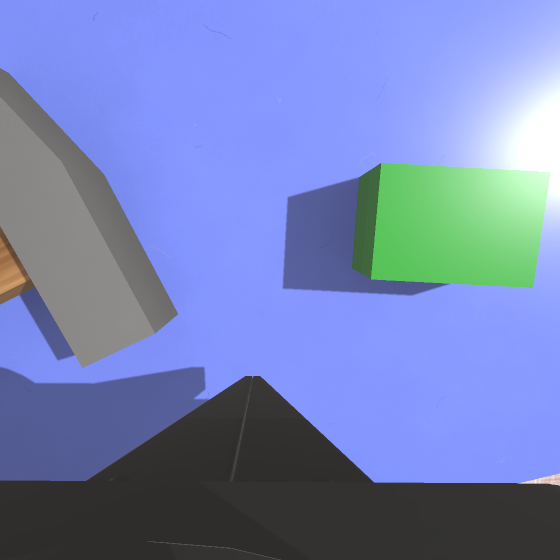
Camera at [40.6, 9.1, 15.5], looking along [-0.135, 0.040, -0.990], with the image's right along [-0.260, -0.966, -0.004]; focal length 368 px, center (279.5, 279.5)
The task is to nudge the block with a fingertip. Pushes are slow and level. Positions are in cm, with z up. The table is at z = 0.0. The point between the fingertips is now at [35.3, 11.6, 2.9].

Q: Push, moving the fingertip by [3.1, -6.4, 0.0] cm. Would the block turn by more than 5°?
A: Yes.
